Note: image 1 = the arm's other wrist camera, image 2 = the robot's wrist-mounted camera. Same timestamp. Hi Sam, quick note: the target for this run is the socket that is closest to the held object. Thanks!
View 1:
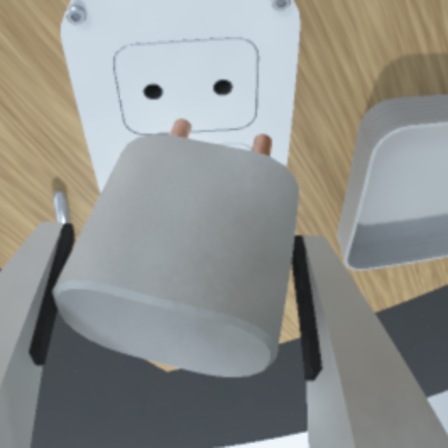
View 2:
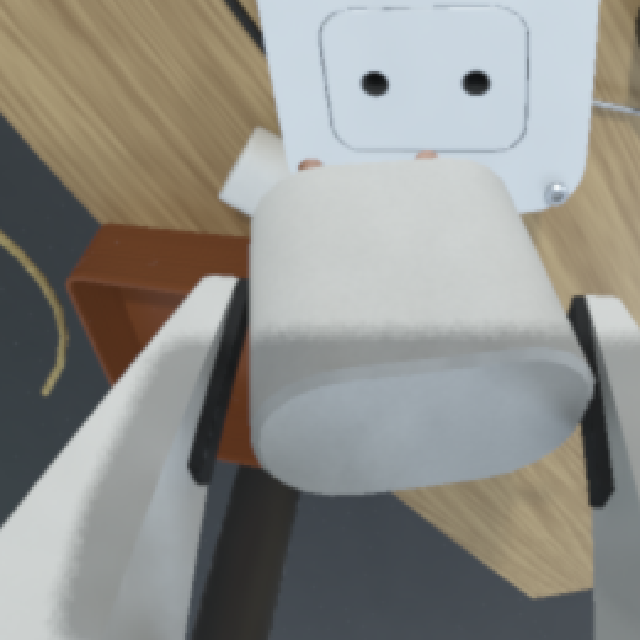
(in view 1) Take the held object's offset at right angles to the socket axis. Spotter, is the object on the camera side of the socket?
Yes
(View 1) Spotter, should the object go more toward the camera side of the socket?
No
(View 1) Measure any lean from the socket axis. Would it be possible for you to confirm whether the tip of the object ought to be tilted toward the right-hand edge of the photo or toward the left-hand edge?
It ought to be tilted toward the left-hand edge.
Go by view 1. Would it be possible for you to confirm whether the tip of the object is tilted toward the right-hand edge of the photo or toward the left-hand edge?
It is tilted toward the right-hand edge.
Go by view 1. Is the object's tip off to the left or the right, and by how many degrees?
The right, 15°
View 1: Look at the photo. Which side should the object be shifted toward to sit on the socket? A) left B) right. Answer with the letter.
A
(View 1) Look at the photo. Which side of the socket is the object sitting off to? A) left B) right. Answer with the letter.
B
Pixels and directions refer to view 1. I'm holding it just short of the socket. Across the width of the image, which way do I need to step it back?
To the left.
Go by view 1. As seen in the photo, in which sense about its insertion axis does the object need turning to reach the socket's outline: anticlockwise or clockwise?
anticlockwise
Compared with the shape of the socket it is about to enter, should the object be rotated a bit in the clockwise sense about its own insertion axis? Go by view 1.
No
